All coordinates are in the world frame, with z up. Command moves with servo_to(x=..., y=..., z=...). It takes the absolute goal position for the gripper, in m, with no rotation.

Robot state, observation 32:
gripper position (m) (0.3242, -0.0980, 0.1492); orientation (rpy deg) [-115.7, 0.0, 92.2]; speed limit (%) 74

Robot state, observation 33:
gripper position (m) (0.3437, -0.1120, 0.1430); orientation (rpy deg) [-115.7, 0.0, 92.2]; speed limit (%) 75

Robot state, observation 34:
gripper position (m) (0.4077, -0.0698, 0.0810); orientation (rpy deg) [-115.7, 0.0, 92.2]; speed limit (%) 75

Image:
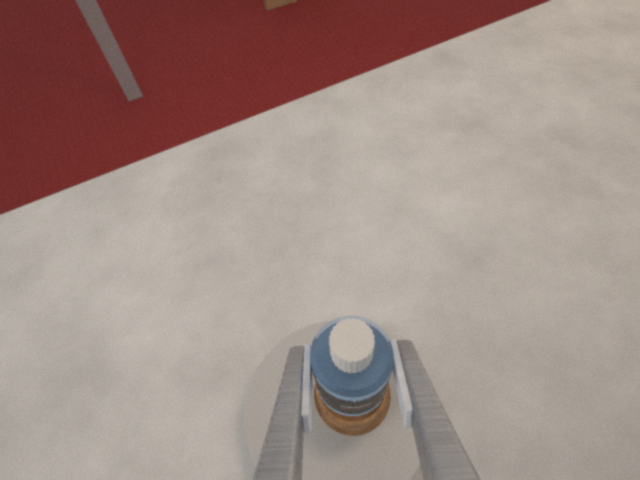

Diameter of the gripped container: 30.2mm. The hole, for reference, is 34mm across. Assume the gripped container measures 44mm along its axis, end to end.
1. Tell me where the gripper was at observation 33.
(0.3437, -0.1120, 0.1430)
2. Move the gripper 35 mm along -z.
servo_to(x=0.4077, y=-0.0698, z=0.0460)
